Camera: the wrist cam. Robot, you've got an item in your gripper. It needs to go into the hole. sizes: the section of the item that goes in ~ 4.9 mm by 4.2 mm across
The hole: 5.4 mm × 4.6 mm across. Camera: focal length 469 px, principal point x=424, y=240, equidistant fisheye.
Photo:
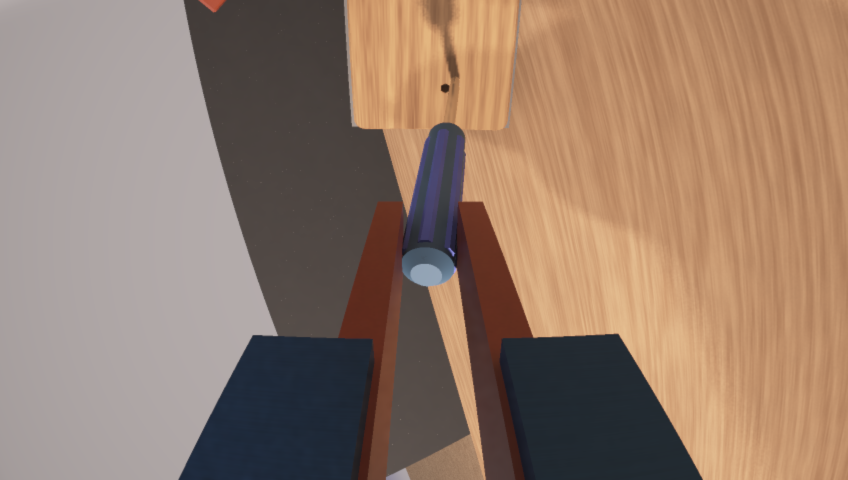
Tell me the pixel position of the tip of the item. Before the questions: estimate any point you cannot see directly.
x=455, y=80
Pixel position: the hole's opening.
x=445, y=88
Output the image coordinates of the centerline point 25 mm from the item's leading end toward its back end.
x=452, y=100
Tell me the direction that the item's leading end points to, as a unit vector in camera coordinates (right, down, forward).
[0.11, -0.66, 0.75]
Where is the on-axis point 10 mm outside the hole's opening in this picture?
x=446, y=95
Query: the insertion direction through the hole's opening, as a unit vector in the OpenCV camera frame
[0.00, -0.64, 0.77]
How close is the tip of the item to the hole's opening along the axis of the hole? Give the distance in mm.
1.4 mm
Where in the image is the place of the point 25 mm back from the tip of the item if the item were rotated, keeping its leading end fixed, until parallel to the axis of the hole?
x=458, y=99
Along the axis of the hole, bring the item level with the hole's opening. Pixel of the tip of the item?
x=455, y=79
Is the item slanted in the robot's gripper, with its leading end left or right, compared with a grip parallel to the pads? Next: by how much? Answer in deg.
6 degrees right
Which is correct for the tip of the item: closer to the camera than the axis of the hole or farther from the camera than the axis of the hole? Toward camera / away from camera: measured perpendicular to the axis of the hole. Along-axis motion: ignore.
closer
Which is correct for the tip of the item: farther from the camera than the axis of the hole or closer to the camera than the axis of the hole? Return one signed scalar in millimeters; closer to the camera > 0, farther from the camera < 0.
4.1
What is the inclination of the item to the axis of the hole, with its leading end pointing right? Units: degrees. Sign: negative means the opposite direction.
6
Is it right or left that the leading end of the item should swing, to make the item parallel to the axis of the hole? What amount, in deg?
6 degrees left
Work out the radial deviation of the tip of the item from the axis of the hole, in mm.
6.9
